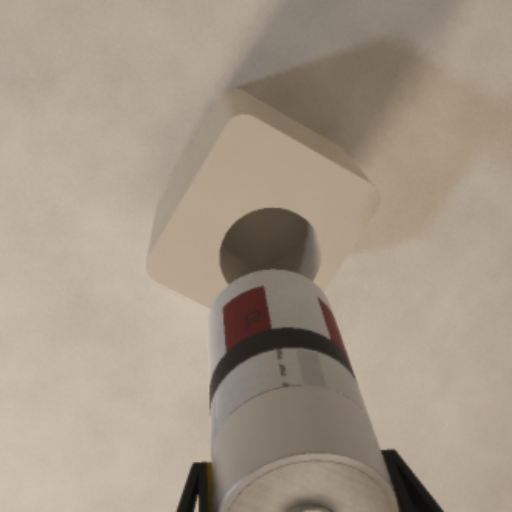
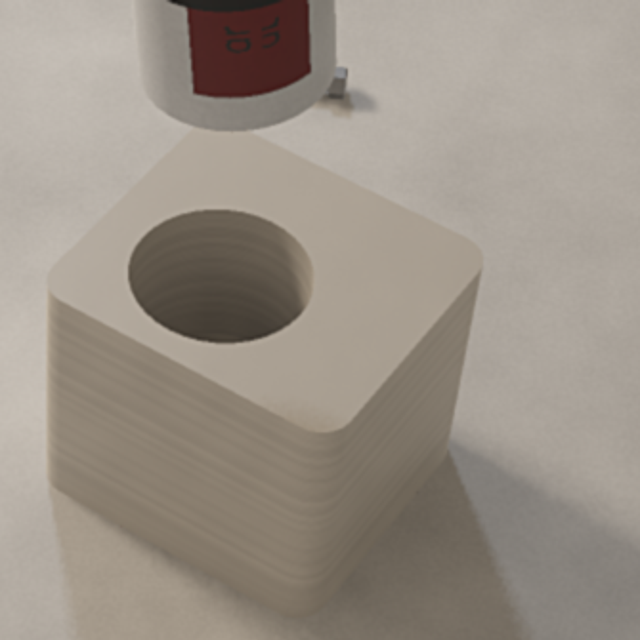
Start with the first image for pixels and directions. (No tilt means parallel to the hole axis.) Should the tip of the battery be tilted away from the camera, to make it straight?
Yes
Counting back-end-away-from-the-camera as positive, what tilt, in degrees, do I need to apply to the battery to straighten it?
-6 degrees
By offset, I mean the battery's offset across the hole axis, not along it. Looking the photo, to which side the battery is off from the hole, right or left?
Left
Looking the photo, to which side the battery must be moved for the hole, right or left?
Right
